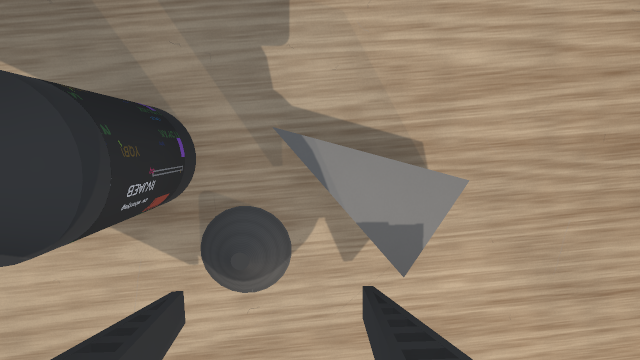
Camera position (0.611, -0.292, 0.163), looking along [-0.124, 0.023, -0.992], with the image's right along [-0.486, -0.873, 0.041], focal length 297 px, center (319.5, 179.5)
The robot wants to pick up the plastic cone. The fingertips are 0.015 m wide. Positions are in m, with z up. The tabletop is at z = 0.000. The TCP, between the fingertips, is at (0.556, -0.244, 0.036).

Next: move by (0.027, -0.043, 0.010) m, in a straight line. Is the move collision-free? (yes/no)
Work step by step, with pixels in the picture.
Path of the gripper's tip: (274, 304) to (331, 212)
Height above the table: 0.036 m to 0.046 m
After 0.013 m, a finger hits the triangular plastic block at (394, 267).
Answer: no

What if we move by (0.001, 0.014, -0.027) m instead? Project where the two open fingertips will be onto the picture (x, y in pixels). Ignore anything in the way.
(182, 290) and (330, 286)

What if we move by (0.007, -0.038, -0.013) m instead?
(255, 242) and (419, 239)

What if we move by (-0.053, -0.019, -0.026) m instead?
(285, 343) and (427, 338)

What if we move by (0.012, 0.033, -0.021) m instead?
(134, 296) and (290, 291)

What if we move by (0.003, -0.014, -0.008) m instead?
(213, 278) and (381, 274)
